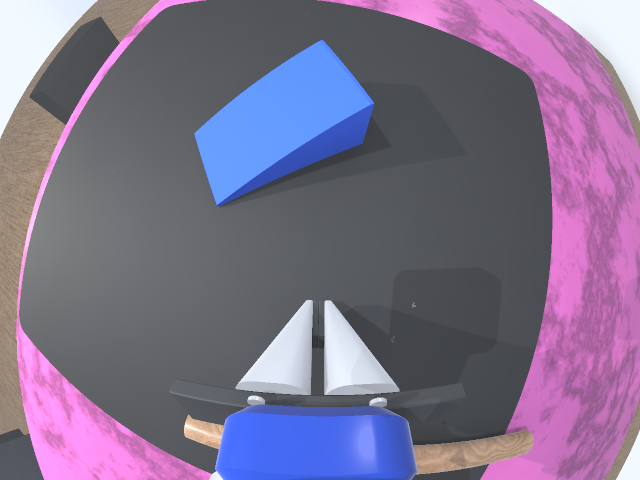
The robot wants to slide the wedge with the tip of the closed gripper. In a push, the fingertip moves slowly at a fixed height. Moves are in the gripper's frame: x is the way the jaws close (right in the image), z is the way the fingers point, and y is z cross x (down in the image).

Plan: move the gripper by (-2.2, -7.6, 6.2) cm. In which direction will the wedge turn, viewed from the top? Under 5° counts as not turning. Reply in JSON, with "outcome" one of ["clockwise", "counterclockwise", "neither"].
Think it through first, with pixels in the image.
The push goes from (318, 306) to (281, 121).
In the image, it goes mostly up.
The center of mass is at (291, 115).
The push's line passes left of the center of mass.
Pushing up, left of the center of mass, turns it clockwise.
Answer: {"outcome": "clockwise"}

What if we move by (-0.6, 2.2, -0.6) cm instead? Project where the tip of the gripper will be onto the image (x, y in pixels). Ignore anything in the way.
(307, 344)
